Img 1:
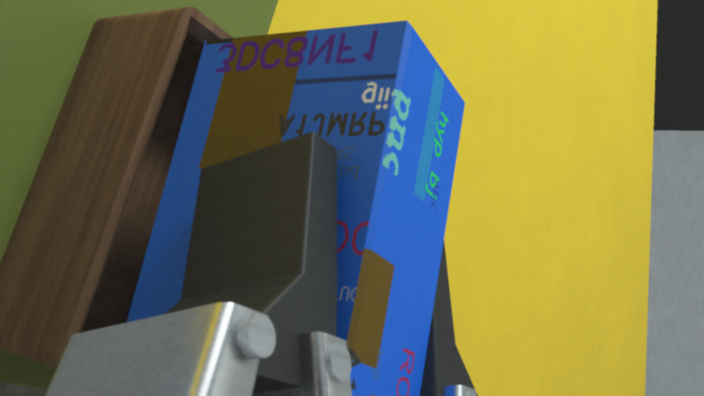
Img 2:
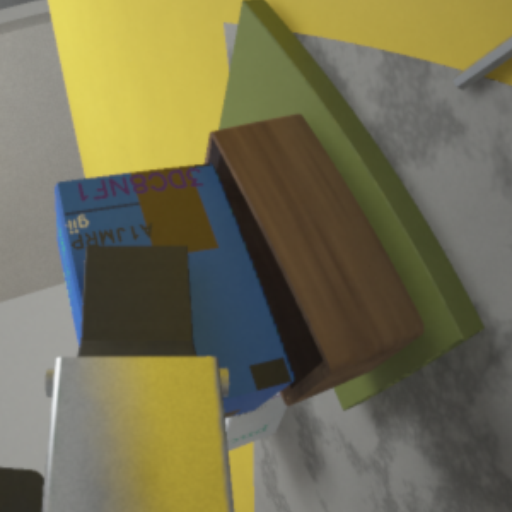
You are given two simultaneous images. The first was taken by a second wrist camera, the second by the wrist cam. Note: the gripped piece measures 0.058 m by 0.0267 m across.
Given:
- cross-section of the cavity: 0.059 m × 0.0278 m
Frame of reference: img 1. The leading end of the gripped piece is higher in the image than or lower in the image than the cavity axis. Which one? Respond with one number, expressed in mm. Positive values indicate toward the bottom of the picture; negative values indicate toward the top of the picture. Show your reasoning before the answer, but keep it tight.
Leading end at (207, 220), cavity at (198, 208)
Gap along the axis ≈ 4.8 mm
Pushed straight in, it lands at (189, 218)
Its miss has a component of 10.4 px toward the bottom of the picture
Scale that way ≈ 5.39 px/mm
Offset = 10.4 / 5.39 = 1.9 mm
Answer: 1.9
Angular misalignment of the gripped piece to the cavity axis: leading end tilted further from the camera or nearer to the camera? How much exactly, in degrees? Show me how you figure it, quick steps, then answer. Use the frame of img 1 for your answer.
If it were straight, the gripped piece would be seen about 43° from end-on
It's seen about 50° from end-on
Its rear end leans 50 - 43 = 7° further from the camera, so its leading end points nearer to the camera
Answer: nearer, 7°
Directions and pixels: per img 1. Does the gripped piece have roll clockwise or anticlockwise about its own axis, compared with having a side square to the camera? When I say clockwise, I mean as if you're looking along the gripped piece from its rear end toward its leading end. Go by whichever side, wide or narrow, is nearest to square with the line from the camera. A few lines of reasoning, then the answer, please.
Across its leading end, its midline runs from (166, 377) to (243, 81)
Square to the camera, that would run from (198, 377) to (215, 65)
So it's rolled about 17° clockwise
Answer: clockwise
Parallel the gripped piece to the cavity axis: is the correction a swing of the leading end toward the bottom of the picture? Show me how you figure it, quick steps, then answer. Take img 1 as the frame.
Leading end at (207, 220)
30 mm back along its center line: (353, 227)
If it were straight, that would be at (340, 235)
The difference has a component of 9.5 px toward the top of the picture
At about 6.29 px/mm, that's 9.5 / 6.29 = 1.5 mm
Its rear end leans asin(1.5 / 30) = 3° that way, so its leading end points toward the bottom of the picture
Answer: no
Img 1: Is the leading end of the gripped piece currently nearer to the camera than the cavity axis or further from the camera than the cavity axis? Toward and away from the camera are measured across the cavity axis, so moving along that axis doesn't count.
nearer
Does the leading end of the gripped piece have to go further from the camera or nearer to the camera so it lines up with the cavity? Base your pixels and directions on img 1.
further
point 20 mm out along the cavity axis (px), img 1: (278, 216)
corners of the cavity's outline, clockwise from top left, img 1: (194, 30), (286, 100), (201, 378), (83, 350)
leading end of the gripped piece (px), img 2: (237, 286)
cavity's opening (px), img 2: (252, 271)
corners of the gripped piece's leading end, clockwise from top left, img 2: (214, 167), (294, 377), (257, 406), (195, 221)
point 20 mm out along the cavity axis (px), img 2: (178, 294)
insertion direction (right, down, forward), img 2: [0.94, -0.29, 0.16]
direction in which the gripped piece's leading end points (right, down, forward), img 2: [0.96, -0.17, 0.22]
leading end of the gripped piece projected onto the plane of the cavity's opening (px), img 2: (254, 281)
